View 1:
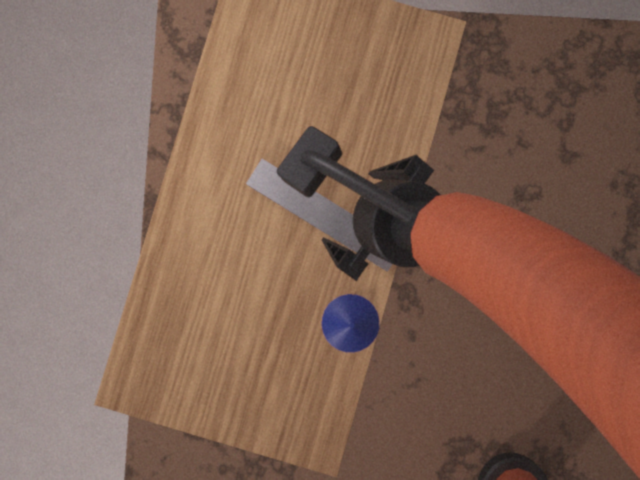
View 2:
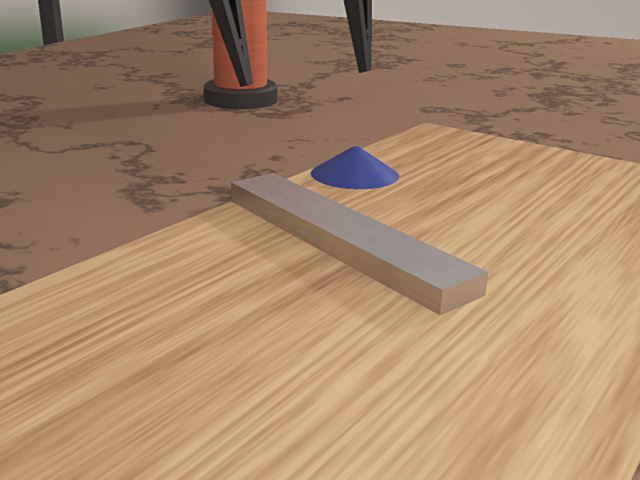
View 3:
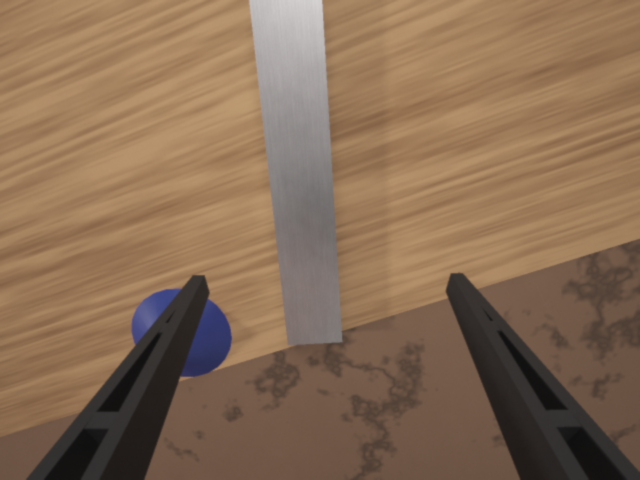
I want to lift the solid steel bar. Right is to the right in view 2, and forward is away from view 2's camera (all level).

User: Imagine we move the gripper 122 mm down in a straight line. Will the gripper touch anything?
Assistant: Yes.
